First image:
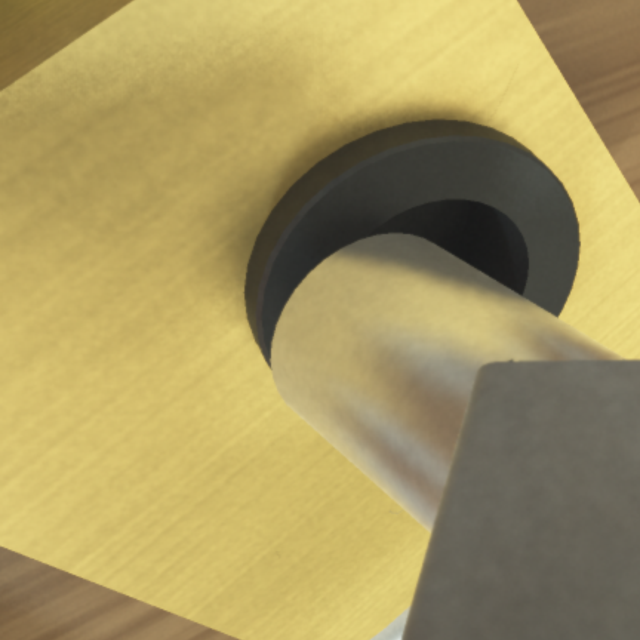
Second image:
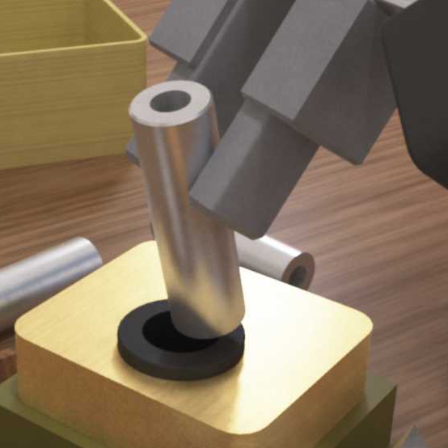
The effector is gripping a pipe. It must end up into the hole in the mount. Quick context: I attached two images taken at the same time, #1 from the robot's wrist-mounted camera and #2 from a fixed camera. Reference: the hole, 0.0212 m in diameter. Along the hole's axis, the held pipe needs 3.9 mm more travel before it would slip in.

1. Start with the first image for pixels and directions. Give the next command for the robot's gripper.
Swing the pipe's rear end 13.2 deg left, pivoting on its tip. Shift the pipe 7 mm right and 3 mm farther from the camera. Then guide it straight in.
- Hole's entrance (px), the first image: [436, 289]
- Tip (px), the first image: [374, 330]
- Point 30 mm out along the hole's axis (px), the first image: [579, 474]
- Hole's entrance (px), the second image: [181, 330]
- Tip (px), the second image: [208, 313]
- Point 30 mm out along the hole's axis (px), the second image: [183, 232]
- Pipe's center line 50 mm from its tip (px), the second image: [181, 160]
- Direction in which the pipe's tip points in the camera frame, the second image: [0.16, 0.80, 0.58]
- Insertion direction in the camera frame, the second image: [-0.01, 0.89, 0.46]
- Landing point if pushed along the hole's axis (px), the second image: [208, 325]
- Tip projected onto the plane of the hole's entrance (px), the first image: [360, 309]
